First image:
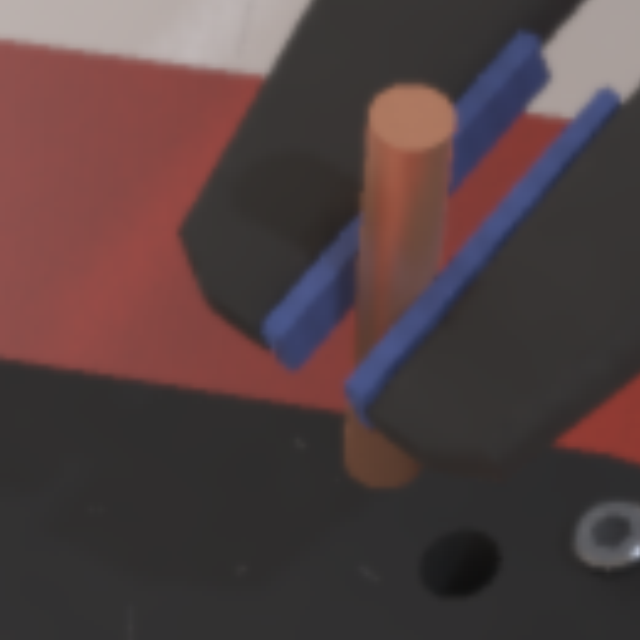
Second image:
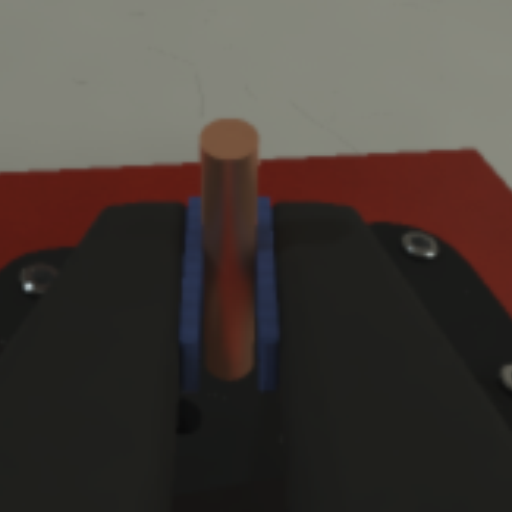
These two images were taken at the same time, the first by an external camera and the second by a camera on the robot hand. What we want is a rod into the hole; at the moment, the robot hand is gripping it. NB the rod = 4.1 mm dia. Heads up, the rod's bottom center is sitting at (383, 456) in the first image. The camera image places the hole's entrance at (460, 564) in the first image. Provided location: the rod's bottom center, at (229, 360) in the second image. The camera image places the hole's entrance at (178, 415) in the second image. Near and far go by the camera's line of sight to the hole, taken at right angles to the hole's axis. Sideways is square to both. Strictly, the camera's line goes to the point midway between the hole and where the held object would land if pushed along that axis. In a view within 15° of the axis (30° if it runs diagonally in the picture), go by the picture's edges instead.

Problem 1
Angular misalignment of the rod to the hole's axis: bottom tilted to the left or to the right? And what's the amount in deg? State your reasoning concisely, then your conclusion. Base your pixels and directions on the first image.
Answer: Bottom at (383, 456)
20 mm back along its center line: (404, 210)
If it were straight, that would be at (282, 218)
The difference has a component of 115.6 px to the right
At about 20.88 px/mm, that's 115.6 / 20.88 = 5.5 mm
Its tail end leans asin(5.5 / 20) = 16° that way, so its bottom points to the left
=> 16 degrees left
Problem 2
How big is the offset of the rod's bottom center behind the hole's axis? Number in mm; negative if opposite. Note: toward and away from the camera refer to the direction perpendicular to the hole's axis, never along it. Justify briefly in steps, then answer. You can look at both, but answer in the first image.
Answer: The first image: bottom at (383, 456), hole at (460, 564)
The second image: bottom at (229, 360), hole at (178, 415)
Let g be the gap along the axis, d the offset away from the first image's camera, and s the offset to the right in the first image
s ≈ -1.5 mm
In the first image it looks 6.7 mm out along the axis: 0.61 g + 0.8 d = 6.7
In the second image it looks 5.7 mm out along the axis: 0.69 g - 0.24 d - 0.68 s = 5.7
Solving: g = 7.7 mm, d = 2.5 mm
=> 2.5
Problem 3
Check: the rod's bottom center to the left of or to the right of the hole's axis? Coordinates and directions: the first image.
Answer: Left
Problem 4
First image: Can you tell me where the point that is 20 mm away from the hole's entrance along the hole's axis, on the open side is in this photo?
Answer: (365, 337)
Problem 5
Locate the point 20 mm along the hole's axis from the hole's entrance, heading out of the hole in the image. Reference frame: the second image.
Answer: (226, 245)
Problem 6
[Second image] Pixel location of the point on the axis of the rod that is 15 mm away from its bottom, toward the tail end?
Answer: (229, 248)
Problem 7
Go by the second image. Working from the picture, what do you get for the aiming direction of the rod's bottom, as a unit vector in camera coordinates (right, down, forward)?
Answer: [0.00, 0.69, 0.73]
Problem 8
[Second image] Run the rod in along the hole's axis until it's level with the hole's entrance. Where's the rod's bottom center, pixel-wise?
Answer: (210, 420)
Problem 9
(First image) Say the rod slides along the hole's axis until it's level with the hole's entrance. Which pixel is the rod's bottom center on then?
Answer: (419, 539)
